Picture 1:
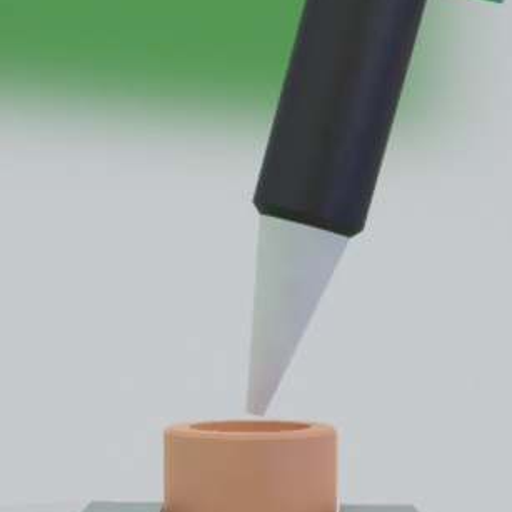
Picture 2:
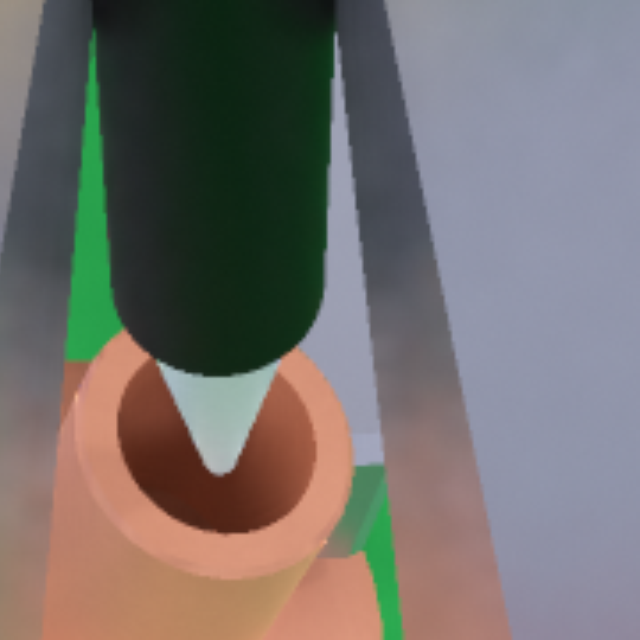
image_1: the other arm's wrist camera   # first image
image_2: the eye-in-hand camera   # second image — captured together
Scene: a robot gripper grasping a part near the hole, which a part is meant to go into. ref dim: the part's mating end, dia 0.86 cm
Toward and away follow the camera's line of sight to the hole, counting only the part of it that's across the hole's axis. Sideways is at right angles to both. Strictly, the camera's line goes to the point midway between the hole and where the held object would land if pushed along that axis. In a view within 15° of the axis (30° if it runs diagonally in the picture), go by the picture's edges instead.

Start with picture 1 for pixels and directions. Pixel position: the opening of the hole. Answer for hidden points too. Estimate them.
[250, 426]

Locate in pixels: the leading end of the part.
[254, 414]

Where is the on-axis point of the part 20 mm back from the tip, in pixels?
[310, 204]

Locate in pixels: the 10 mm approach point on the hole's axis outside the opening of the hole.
[249, 317]

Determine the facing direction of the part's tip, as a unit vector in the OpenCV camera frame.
[-0.26, 0.96, 0.12]

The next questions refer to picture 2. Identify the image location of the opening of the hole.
[217, 435]

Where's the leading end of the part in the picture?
[220, 459]

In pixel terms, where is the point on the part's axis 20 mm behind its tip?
[217, 267]

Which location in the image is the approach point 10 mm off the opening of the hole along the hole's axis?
[265, 346]

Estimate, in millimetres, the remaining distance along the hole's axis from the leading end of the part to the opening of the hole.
1.0 mm

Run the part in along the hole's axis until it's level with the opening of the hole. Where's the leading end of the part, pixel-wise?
[215, 467]

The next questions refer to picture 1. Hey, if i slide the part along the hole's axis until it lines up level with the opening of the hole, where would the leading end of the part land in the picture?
[254, 424]

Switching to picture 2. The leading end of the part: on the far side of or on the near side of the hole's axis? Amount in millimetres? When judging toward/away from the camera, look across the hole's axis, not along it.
1.8 mm to the near side

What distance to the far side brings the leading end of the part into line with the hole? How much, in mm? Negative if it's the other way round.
1.8

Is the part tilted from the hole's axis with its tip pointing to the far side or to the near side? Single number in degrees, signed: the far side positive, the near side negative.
7

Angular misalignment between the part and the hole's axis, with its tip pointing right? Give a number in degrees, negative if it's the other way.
13

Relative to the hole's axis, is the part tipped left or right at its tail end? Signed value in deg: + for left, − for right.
13

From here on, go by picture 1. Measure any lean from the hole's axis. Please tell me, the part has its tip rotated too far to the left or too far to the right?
Too far to the left.

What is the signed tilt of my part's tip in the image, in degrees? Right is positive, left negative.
-15°
